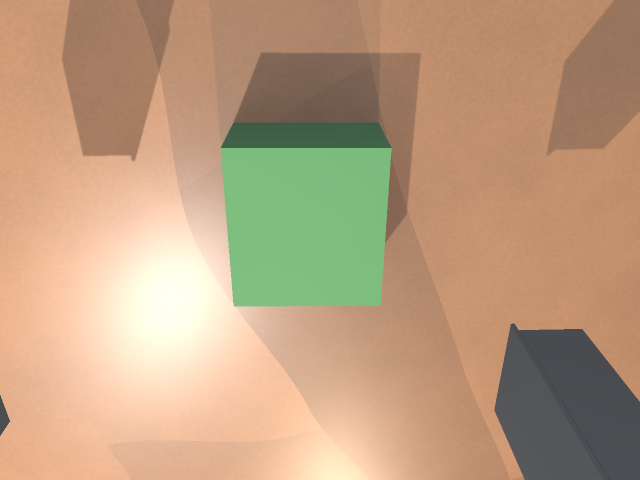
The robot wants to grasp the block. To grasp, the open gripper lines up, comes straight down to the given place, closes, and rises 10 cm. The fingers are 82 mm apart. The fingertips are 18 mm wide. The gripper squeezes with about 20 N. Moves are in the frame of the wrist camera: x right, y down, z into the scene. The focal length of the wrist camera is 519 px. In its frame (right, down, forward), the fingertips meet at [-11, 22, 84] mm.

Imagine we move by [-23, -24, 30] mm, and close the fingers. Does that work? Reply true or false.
false
